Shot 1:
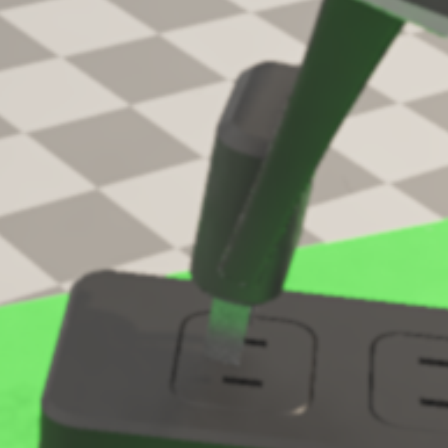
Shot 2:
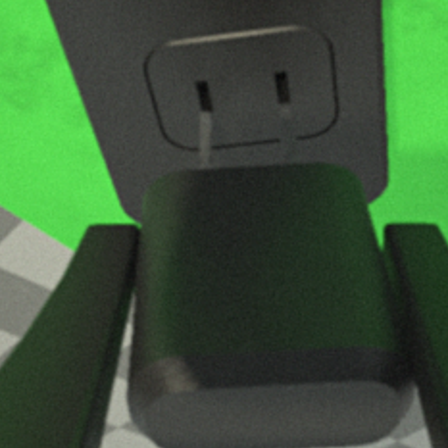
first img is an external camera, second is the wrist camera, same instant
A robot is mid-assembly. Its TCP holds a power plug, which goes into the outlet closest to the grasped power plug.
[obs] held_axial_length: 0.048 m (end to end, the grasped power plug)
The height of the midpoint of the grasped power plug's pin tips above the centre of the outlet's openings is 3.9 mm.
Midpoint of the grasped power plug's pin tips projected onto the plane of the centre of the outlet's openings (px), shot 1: [226, 358]
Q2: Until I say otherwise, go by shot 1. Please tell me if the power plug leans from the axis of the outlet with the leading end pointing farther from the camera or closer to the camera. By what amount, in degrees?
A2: Farther, 3 degrees
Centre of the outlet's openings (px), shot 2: [243, 92]
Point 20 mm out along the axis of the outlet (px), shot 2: [246, 188]
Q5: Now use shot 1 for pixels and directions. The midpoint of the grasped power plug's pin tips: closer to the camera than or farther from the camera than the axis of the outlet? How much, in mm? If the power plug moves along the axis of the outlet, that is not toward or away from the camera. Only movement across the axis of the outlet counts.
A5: 0 mm
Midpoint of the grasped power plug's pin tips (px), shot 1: [227, 339]
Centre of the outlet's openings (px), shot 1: [245, 361]
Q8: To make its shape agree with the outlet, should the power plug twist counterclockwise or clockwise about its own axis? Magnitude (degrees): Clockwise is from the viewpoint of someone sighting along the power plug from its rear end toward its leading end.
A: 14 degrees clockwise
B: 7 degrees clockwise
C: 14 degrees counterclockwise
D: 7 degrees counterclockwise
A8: D
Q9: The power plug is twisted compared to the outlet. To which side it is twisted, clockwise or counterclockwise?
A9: Clockwise
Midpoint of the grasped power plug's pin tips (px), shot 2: [245, 124]
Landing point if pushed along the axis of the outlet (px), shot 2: [244, 107]
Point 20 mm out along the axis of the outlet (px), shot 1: [255, 262]
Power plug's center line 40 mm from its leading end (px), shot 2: [266, 351]
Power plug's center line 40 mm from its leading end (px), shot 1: [269, 141]
